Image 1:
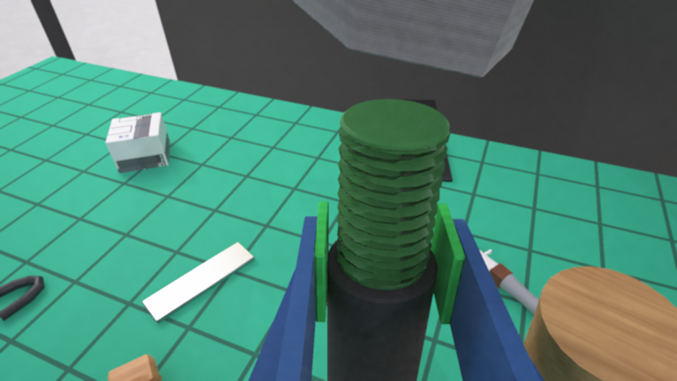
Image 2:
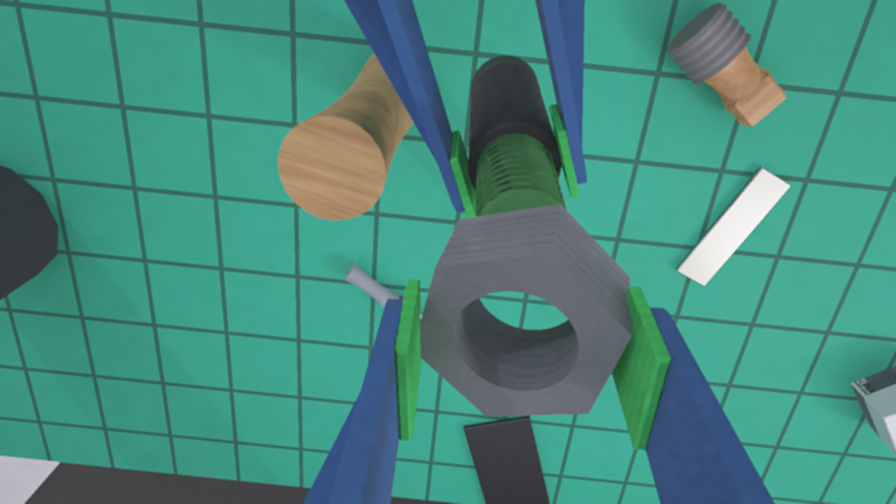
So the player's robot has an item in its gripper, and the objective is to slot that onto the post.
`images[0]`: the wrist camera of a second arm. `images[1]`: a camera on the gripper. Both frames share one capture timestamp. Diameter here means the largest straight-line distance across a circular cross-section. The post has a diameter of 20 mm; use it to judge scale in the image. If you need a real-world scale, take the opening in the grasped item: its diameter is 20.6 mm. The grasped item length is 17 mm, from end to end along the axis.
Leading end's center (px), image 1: [404, 27]
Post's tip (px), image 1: [394, 118]
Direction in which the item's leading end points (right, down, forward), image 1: [-0.21, 0.78, 0.60]
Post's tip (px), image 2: [523, 232]
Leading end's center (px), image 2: [528, 286]
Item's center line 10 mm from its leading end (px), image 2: [520, 317]
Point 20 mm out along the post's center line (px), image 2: [530, 289]
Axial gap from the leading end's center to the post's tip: 14.9 mm
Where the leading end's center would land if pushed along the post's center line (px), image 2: [523, 245]
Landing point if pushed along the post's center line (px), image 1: [396, 112]
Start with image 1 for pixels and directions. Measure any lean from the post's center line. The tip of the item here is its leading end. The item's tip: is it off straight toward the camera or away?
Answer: Away, by 3°.
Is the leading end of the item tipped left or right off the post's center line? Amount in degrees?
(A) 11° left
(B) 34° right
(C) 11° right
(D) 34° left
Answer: A
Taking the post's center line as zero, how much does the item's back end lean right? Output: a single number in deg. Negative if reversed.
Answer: 11
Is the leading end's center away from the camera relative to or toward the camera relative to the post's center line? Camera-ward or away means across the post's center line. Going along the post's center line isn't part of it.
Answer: Away
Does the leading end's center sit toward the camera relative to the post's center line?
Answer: No
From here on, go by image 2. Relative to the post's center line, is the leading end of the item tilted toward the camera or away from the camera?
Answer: Away
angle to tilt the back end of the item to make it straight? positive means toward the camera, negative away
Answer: -3°
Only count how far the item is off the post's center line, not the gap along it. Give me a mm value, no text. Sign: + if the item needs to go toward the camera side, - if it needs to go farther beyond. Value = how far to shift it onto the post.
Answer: 3.0
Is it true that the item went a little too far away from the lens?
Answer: Yes
